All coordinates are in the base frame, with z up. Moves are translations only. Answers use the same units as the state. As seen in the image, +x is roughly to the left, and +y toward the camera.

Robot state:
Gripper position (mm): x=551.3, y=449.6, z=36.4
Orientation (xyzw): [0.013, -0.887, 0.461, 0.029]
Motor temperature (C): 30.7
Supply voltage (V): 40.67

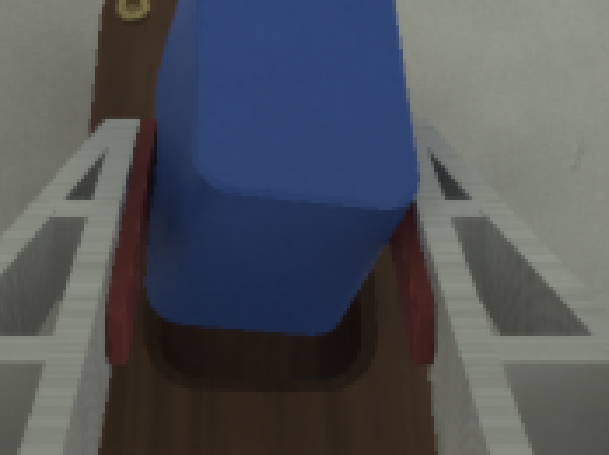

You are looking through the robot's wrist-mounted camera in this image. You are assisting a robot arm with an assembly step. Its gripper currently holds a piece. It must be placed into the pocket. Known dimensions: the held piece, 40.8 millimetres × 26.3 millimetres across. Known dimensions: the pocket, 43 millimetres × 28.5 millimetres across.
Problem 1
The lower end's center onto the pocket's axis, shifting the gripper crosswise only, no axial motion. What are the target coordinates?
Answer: x=548.3, y=449.6, z=36.4
